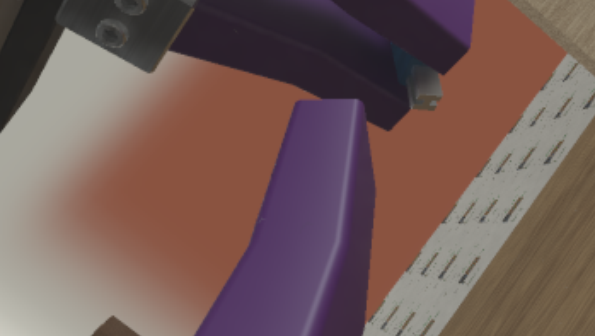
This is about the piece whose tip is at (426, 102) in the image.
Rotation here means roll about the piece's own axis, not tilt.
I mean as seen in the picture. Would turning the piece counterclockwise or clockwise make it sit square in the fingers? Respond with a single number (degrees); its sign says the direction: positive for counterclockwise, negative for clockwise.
-17.2

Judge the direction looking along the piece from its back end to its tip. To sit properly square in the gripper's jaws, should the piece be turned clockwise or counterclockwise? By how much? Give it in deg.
Counterclockwise, 17.2°

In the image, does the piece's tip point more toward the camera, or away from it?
Toward
